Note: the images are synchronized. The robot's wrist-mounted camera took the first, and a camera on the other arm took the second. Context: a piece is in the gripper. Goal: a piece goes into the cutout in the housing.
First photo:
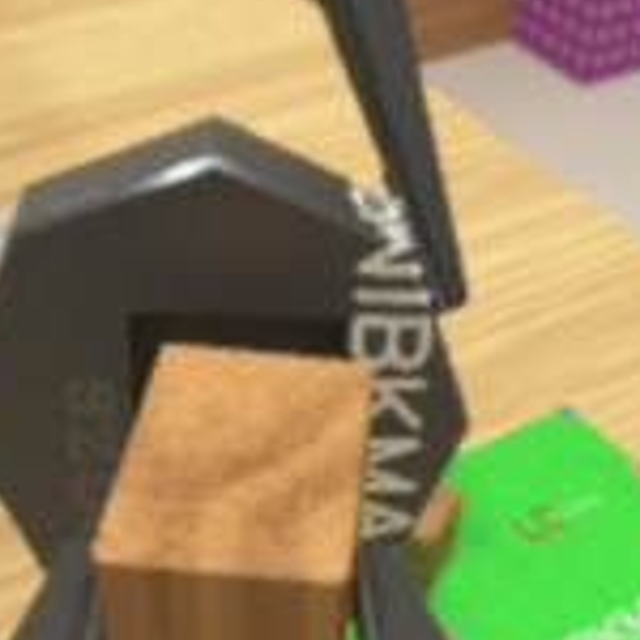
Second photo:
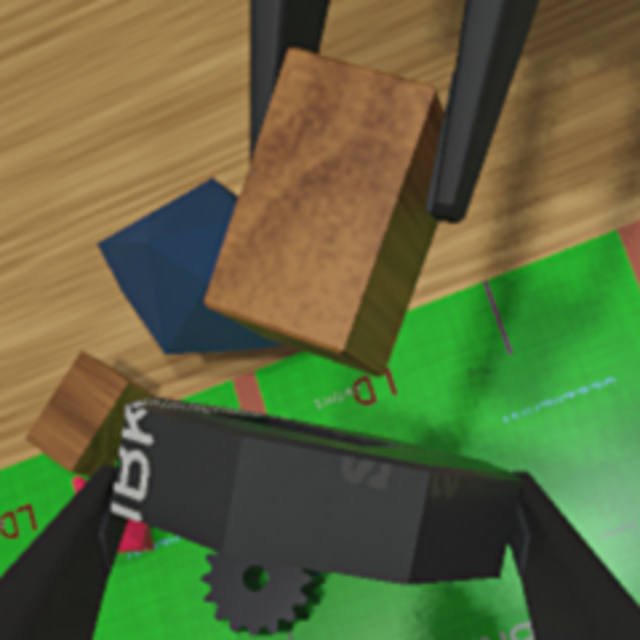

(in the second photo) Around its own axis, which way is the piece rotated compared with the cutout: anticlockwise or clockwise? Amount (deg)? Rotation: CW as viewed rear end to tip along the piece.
0 deg
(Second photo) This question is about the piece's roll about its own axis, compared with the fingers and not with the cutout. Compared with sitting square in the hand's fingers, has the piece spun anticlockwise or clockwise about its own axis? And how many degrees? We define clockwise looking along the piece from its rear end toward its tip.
0 deg
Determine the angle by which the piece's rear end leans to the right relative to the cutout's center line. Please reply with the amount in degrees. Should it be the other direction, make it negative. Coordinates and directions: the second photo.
9
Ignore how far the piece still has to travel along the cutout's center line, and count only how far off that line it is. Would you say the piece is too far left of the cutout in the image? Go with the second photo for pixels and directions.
Yes
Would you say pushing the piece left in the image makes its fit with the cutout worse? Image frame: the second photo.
Yes
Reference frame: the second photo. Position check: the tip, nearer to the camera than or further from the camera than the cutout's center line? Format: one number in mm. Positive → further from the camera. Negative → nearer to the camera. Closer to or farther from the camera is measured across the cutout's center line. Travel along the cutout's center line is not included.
-2.0
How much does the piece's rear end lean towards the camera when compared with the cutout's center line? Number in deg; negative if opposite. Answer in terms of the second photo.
-2
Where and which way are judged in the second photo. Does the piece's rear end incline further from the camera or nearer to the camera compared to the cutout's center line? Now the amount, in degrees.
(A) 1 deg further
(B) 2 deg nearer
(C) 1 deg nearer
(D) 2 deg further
D
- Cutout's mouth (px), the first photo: [239, 414]
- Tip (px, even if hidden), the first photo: [268, 440]
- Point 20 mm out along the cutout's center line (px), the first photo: [240, 491]
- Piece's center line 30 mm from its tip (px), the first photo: [235, 594]
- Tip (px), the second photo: [298, 344]
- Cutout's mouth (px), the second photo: [310, 430]
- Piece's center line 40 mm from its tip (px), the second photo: [380, 109]
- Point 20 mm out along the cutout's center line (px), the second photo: [331, 313]
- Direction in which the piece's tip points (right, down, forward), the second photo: [-0.34, 0.93, 0.10]
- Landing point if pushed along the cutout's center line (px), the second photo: [283, 425]
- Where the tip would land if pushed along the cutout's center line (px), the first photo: [266, 390]
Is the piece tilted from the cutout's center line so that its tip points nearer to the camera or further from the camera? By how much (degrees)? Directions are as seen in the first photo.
Nearer, 5 deg
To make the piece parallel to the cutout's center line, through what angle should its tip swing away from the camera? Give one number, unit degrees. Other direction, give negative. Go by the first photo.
5
